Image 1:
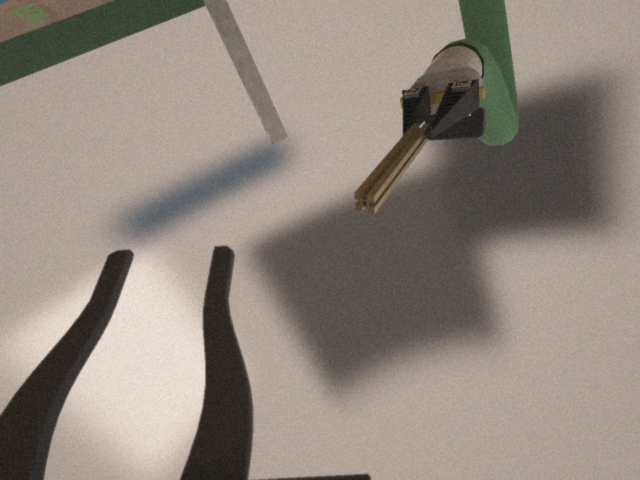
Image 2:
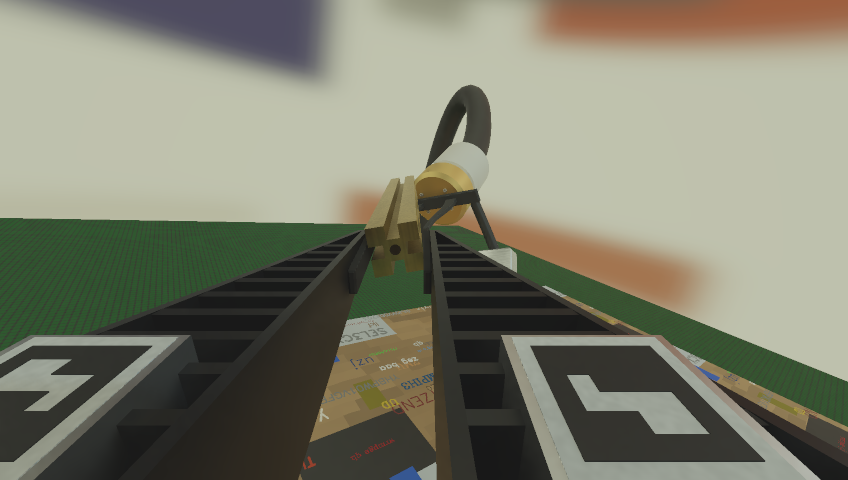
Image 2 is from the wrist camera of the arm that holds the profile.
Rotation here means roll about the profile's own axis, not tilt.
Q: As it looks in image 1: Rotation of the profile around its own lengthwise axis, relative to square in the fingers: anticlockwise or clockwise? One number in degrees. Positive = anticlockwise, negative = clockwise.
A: -9
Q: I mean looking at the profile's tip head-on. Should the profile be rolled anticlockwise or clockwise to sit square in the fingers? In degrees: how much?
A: 9 degrees anticlockwise
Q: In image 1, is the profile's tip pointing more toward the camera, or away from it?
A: Toward
